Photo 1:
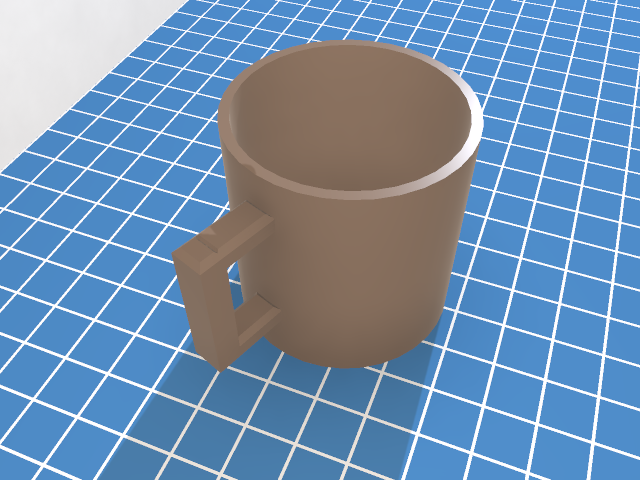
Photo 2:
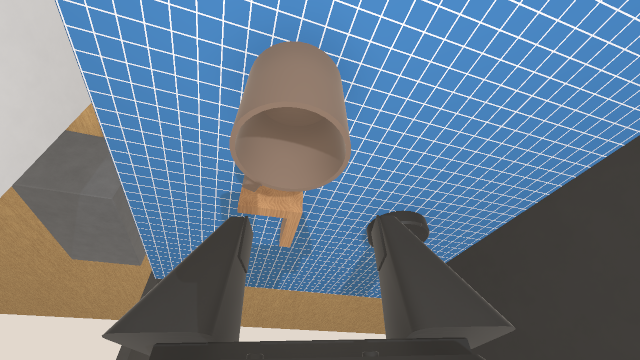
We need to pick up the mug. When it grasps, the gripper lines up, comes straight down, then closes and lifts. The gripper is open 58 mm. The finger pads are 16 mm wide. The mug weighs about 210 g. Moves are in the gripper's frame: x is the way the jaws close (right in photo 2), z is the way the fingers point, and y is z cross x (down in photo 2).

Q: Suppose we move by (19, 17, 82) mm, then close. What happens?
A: It's held firmly, and lifts cleanly.
